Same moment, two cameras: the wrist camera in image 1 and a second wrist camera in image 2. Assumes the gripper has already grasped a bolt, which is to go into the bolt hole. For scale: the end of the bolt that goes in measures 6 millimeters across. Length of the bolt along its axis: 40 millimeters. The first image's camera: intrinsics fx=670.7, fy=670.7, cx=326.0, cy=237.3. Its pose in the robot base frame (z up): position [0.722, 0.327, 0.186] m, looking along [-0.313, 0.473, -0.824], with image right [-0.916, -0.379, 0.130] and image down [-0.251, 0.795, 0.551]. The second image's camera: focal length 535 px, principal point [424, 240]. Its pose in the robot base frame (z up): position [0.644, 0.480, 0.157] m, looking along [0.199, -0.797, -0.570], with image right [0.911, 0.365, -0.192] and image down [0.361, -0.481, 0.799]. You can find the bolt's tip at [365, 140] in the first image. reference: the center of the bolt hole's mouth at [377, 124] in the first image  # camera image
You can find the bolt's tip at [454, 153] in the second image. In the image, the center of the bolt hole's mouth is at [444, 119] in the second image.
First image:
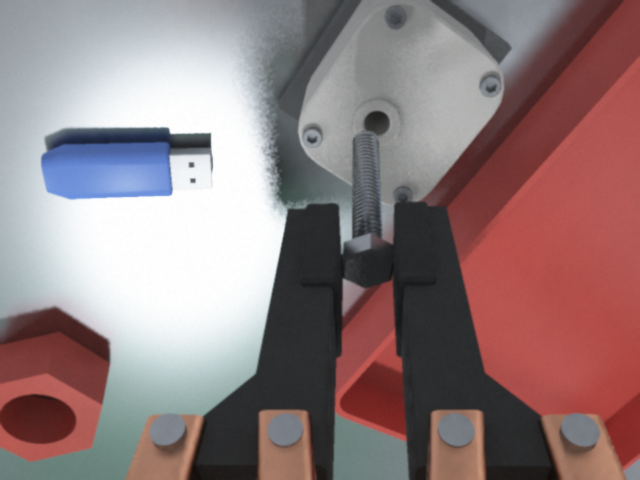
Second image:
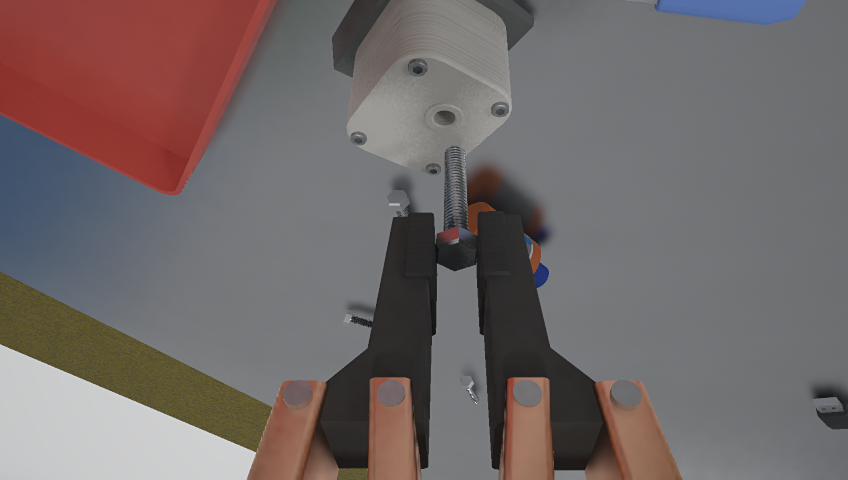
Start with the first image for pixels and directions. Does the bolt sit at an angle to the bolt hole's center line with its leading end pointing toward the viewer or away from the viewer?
Toward

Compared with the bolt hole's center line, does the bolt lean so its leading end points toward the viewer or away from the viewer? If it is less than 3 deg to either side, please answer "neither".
Toward

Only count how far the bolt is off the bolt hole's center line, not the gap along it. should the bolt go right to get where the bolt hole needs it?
yes

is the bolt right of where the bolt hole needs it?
no

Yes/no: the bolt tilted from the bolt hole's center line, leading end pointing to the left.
No
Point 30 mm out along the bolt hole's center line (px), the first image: [381, 170]
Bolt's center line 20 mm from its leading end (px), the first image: [366, 199]
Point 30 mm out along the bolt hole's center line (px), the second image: [443, 207]
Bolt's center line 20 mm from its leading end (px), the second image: [455, 199]
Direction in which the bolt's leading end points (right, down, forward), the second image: [0.03, -0.70, 0.72]
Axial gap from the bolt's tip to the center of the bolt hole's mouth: 12 mm
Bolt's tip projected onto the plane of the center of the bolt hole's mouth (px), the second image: [454, 119]
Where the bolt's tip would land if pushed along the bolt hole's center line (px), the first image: [364, 123]

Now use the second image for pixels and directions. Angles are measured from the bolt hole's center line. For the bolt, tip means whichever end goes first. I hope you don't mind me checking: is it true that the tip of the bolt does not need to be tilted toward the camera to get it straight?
No

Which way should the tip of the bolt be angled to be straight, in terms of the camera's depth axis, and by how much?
Toward the camera, 16.7°
